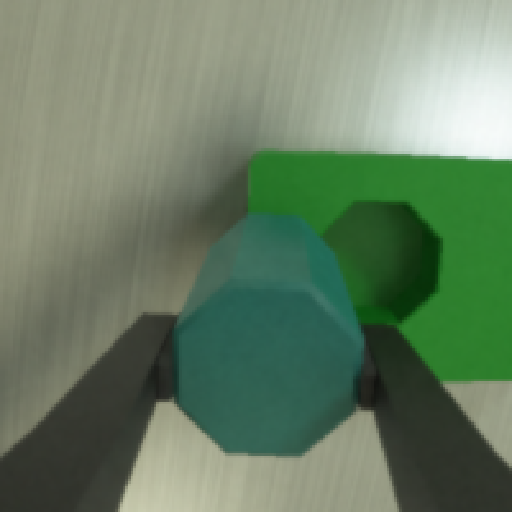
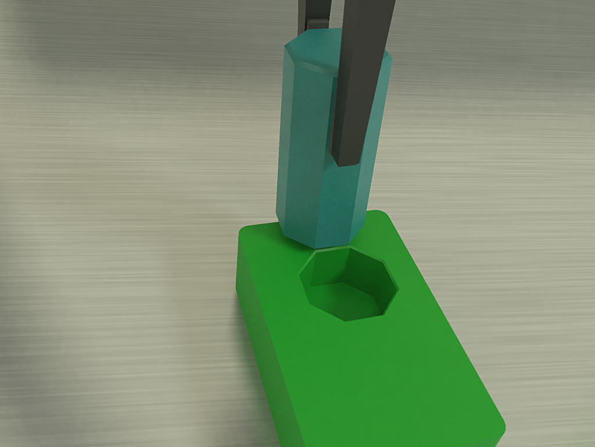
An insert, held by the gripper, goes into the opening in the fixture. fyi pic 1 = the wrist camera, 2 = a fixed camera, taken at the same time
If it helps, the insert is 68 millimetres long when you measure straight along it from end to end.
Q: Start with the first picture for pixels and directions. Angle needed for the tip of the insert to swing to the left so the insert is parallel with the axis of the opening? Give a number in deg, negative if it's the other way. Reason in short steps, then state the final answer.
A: Tip at (271, 274)
50 mm back along its center line: (268, 338)
If it were straight, that would be at (282, 330)
The difference has a component of 14.0 px to the left
At about 5.46 px/mm, that's 14.0 / 5.46 = 2.6 mm
Its back end leans asin(2.6 / 50) = 3° that way, so its tip points to the right
=> 3
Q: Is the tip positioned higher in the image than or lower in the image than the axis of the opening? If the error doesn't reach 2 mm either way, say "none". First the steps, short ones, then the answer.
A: Tip at (271, 274), opening at (379, 264)
Gap along the axis ≈ 3.2 mm
Pushed straight in, it lands at (270, 271)
Its miss has a component of 5.4 px toward the bottom of the picture
Scale that way ≈ 3.88 px/mm
Offset = 5.4 / 3.88 = 1.4 mm
=> none
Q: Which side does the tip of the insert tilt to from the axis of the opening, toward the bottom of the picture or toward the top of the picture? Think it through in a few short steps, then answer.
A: Tip at (271, 274)
50 mm back along its center line: (268, 338)
If it were straight, that would be at (282, 330)
The difference has a component of 7.3 px toward the bottom of the picture
At about 5.24 px/mm, that's 7.3 / 5.24 = 1.4 mm
Its back end leans asin(1.4 / 50) = 2° that way, so its tip points toward the top of the picture
=> up
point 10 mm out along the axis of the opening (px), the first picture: (386, 272)
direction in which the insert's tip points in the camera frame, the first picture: [-0.03, -0.28, 0.96]
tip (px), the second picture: (319, 221)
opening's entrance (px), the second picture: (348, 281)
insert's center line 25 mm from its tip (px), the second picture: (325, 166)
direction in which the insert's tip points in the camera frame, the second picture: [-0.06, 0.76, 0.65]
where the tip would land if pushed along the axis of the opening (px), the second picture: (318, 227)
